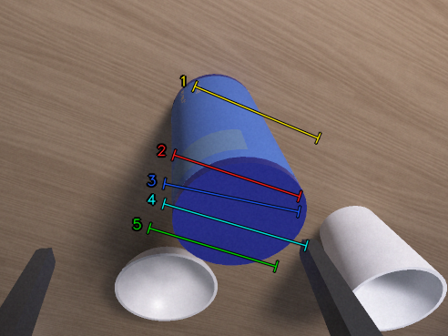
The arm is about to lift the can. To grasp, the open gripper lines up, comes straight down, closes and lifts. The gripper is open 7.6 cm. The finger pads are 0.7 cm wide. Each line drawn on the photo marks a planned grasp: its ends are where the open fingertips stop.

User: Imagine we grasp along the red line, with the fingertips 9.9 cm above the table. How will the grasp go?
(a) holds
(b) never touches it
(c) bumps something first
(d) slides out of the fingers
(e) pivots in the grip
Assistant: a
